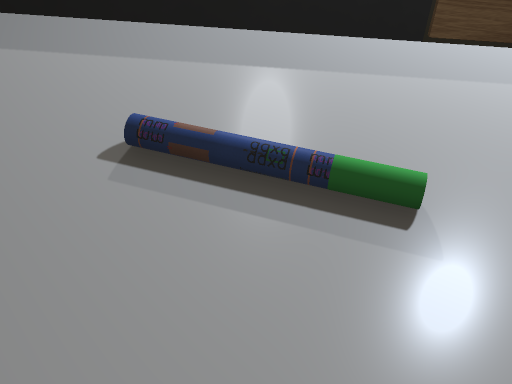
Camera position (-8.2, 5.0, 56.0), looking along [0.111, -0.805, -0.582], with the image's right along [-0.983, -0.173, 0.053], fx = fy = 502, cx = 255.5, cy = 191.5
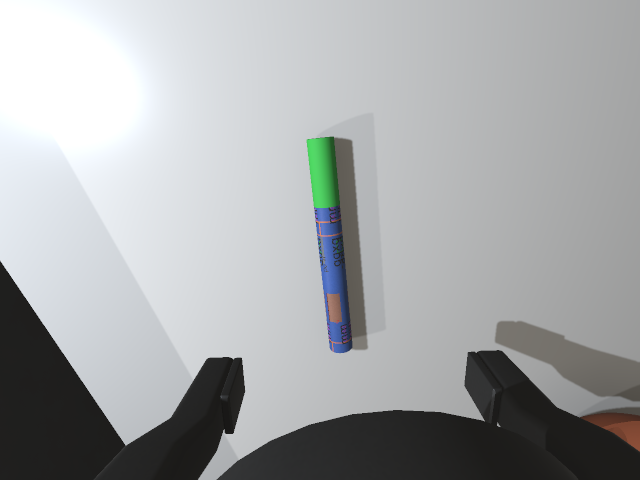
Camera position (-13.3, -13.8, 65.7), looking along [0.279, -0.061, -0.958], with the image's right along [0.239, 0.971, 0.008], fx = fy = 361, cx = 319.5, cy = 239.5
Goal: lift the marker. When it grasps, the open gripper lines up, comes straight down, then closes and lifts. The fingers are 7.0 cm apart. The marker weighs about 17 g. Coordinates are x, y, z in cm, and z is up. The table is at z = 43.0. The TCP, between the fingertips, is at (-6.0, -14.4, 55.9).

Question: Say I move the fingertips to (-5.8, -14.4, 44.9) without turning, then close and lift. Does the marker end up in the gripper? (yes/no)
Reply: no

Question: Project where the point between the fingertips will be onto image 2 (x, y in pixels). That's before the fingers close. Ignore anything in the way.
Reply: (337, 258)

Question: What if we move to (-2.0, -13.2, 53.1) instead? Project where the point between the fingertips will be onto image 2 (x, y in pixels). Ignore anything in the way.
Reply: (394, 401)

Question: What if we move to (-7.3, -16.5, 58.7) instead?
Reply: (266, 414)
